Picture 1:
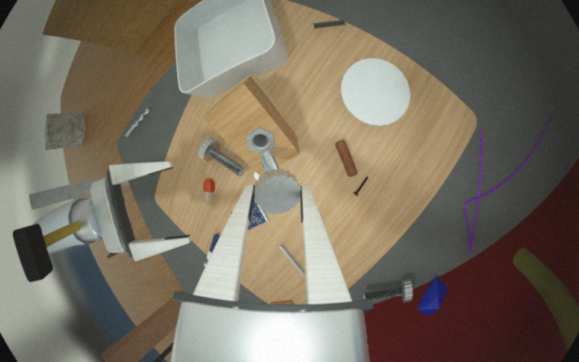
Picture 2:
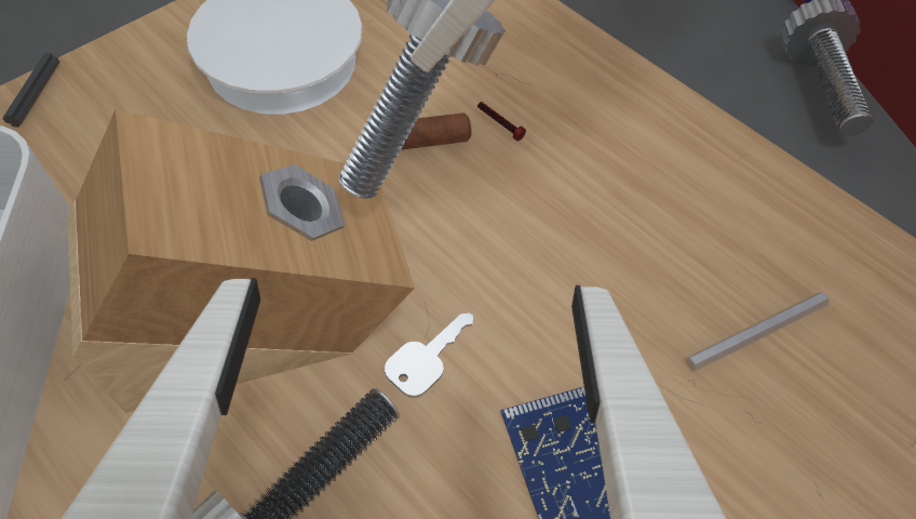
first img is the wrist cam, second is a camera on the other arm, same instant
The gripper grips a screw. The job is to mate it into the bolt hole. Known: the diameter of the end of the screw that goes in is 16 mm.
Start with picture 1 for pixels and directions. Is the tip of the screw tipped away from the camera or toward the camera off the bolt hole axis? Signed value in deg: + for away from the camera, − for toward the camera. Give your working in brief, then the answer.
Tip at (267, 157)
50 mm back along its center line: (273, 179)
If it were straight, that would be at (265, 186)
The difference has a component of 6.8 px toward the camera
At about 0.83 px/mm, that's 6.8 / 0.83 = 8.2 mm
Its tail end leans asin(8.2 / 50) = 9° that way, so its tip points away from the camera
Answer: 9
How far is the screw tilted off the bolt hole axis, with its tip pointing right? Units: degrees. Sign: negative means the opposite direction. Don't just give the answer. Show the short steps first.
Tip at (267, 157)
50 mm back along its center line: (273, 179)
If it were straight, that would be at (265, 186)
The difference has a component of 7.7 px right
At about 1.08 px/mm, that's 7.7 / 1.08 = 7.1 mm
Its tail end leans asin(7.1 / 50) = 8° that way, so its tip points left
Answer: -8
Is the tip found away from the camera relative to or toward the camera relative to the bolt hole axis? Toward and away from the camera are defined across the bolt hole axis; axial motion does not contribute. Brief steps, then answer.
Picture 1: tip at (267, 157), bolt hole at (260, 141)
Picture 2: tip at (356, 186), bolt hole at (304, 199)
Let g be the gap along the axis, d the offset away from picture 1's camera, and s the offset to the right in picture 1
s ≈ 10.1 mm
In picture 1 it looks 16.0 mm out along the axis: 0.48 g + 0.87 d - 0.04 s = 16.0
In picture 2 it looks 15.4 mm out along the axis: 0.77 g - 0.09 d + 0.63 s = 15.4
Solving: g = 13.1 mm, d = 11.6 mm
Answer: away
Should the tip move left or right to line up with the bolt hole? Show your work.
Tip at (267, 157), bolt hole at (260, 141)
Gap along the axis ≈ 13.0 mm
Pushed straight in, it lands at (268, 151)
Its miss has a component of 8.6 px right
Scale that way ≈ 0.86 px/mm
Offset = 8.6 / 0.86 = 10.0 mm
Answer: left
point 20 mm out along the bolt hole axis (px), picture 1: (259, 150)
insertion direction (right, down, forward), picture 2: [-0.58, 0.57, 0.58]
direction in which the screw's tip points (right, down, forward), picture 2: [-0.48, 0.74, 0.47]
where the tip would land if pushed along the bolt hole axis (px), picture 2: (340, 208)
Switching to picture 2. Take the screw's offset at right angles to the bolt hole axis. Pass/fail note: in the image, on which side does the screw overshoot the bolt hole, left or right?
Right
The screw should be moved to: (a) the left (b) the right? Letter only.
a
